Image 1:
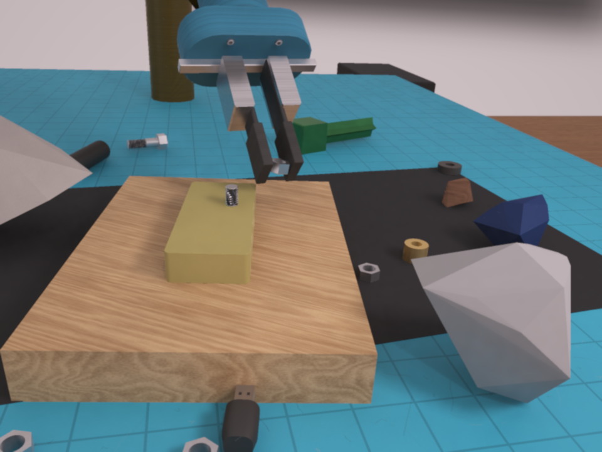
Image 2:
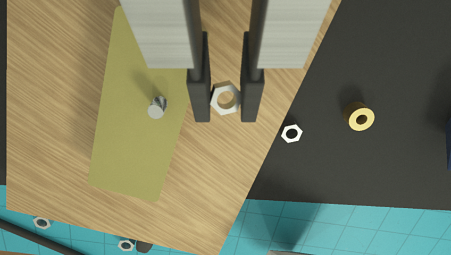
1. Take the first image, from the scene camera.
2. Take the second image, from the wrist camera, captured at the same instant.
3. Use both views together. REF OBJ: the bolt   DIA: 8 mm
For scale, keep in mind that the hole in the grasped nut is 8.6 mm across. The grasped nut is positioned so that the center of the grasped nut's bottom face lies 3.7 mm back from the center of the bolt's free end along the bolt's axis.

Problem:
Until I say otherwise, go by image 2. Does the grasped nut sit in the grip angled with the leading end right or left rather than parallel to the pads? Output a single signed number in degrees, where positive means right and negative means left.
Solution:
-9
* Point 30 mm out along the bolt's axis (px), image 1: (231, 138)
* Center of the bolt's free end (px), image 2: (155, 112)
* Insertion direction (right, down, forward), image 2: [0.00, -0.45, 0.89]
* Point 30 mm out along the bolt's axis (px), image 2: (138, 142)
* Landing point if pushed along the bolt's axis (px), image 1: (277, 176)
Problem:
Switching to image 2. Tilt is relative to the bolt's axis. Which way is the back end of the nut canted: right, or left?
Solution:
It's canted right.
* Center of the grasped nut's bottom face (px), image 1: (277, 171)
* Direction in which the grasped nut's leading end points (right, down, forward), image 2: [-0.16, -0.44, 0.88]
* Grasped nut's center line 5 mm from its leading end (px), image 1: (279, 163)
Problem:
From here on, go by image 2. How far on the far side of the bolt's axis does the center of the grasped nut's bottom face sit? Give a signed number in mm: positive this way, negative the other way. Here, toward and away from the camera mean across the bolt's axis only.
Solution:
-20.5
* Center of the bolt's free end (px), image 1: (231, 186)
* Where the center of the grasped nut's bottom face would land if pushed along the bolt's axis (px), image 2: (224, 92)
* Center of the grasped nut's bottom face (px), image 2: (224, 95)
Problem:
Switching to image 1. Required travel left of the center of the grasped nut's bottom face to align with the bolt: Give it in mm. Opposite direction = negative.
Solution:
+28.7
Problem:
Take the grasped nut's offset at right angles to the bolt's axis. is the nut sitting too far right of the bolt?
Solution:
yes
